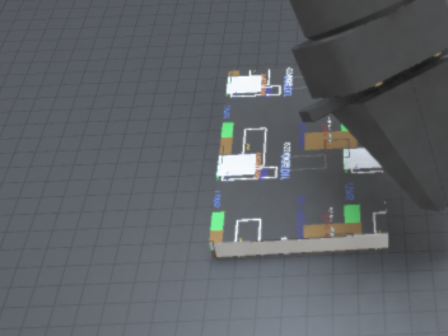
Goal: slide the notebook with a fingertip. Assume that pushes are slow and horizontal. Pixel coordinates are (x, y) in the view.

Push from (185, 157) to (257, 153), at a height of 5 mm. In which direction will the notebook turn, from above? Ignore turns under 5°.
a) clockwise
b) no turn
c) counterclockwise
b
